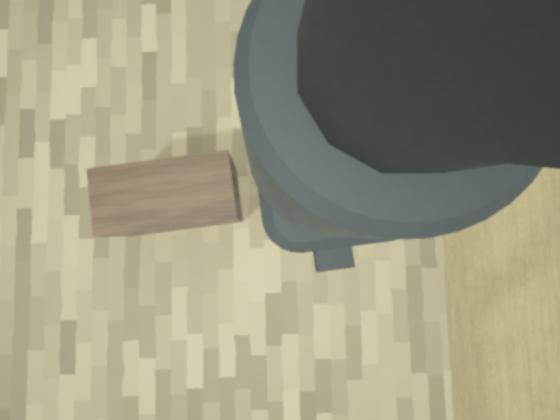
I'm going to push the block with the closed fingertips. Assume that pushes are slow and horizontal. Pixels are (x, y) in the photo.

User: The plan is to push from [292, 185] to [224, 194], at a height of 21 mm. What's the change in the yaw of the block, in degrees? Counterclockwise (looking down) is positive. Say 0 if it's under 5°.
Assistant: 0

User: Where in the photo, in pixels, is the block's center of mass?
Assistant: [175, 198]
